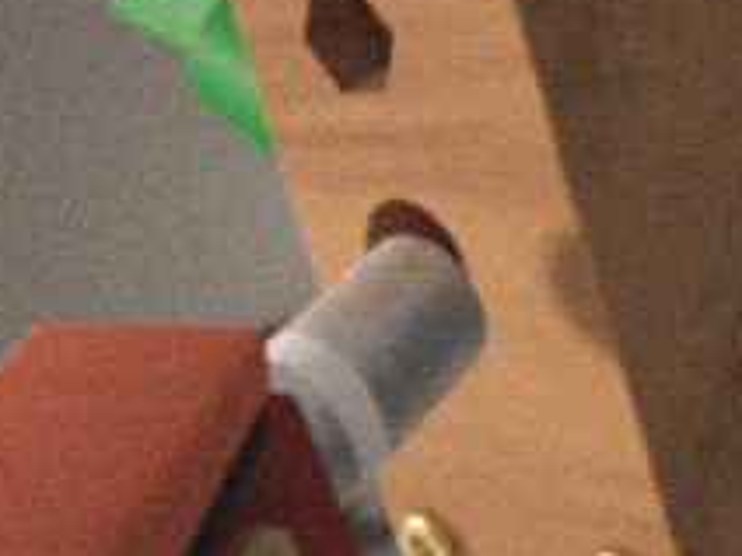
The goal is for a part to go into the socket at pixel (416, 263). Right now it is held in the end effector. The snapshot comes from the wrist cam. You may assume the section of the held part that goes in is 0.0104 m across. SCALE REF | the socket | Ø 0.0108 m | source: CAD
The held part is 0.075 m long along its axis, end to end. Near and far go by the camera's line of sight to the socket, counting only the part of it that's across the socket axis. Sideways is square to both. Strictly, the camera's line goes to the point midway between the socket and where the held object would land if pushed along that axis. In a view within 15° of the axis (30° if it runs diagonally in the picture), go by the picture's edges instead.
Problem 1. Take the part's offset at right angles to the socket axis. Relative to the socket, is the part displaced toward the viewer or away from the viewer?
Toward the viewer

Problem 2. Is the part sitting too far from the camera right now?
No

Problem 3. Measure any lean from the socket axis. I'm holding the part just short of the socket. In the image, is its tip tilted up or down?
Up

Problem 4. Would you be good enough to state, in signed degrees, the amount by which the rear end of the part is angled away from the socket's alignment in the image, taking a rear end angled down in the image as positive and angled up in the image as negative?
+3°

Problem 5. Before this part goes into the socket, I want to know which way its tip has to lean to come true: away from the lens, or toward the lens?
Away from the lens

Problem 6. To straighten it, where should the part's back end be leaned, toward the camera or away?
It should be leaned toward the camera.

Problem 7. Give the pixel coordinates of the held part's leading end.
[432, 299]

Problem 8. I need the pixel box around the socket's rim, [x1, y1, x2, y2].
[366, 201, 468, 326]

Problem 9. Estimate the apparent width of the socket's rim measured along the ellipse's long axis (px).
139 px

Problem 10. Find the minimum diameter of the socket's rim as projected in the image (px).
85 px

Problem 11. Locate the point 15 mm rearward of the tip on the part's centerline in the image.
[259, 468]

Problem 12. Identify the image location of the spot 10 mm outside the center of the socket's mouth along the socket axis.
[319, 344]

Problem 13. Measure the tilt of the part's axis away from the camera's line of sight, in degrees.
59 degrees

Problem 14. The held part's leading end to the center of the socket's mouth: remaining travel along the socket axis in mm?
9 mm

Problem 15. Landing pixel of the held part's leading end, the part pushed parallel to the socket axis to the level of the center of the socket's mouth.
[511, 229]

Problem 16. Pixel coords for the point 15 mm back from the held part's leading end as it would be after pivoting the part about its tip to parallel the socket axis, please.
[257, 452]
